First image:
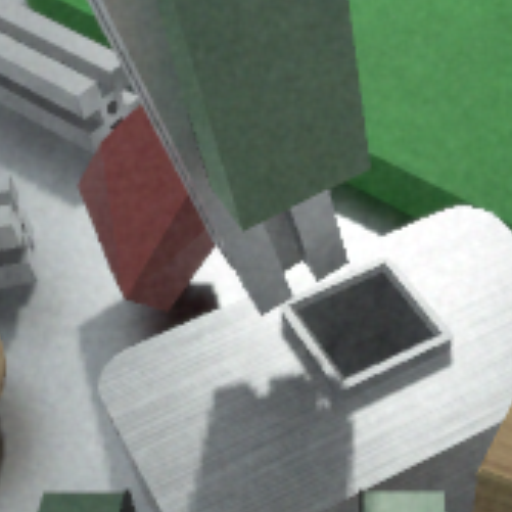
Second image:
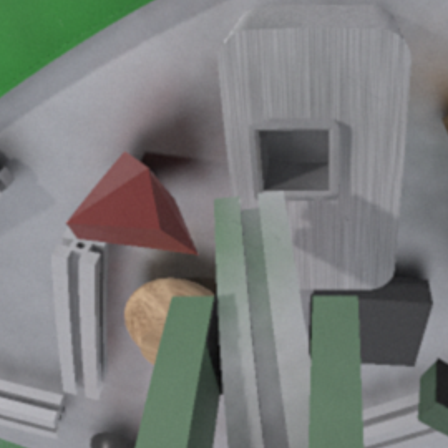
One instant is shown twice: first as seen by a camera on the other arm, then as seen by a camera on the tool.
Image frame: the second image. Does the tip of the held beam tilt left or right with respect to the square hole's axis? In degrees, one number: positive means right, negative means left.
-12
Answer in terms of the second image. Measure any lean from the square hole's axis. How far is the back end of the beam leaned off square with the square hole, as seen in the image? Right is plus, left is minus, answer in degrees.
12°
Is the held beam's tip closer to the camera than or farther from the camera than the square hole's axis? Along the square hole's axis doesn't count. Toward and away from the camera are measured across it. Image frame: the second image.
farther
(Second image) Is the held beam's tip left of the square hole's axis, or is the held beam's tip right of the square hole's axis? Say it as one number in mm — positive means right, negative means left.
-10.0
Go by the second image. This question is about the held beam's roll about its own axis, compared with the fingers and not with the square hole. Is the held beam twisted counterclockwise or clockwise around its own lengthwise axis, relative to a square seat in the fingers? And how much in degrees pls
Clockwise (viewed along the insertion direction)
1 degree clockwise
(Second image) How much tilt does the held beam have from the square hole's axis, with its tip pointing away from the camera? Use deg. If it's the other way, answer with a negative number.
-10
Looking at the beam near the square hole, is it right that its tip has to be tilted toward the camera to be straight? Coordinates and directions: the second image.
No
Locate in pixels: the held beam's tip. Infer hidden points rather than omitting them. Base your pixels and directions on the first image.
(280, 252)
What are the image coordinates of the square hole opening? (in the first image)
(364, 319)
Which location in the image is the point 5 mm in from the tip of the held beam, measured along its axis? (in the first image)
(275, 238)
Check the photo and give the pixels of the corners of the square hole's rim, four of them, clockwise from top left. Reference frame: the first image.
(295, 306), (383, 267), (435, 332), (344, 375)
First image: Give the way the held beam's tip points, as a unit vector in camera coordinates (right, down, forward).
[0.13, 0.29, 0.95]
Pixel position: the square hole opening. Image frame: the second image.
(294, 163)
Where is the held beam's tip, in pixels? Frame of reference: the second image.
(251, 219)
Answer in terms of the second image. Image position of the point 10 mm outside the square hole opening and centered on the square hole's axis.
(292, 179)
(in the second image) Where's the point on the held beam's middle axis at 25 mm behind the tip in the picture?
(258, 284)
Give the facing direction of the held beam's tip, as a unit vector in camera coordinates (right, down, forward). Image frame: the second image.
[-0.16, -0.80, 0.58]
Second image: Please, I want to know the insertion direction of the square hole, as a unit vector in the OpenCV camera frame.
[0.00, -0.67, 0.74]
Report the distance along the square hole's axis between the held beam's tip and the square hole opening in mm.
14.0 mm
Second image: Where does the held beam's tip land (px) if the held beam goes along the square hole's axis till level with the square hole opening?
(256, 194)
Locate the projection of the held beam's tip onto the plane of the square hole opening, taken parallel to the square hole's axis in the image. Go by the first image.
(288, 301)
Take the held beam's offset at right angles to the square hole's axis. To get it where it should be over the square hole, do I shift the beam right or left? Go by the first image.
right
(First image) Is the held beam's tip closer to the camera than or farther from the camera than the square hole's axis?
farther
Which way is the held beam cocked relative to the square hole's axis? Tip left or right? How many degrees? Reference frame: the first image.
7 degrees right
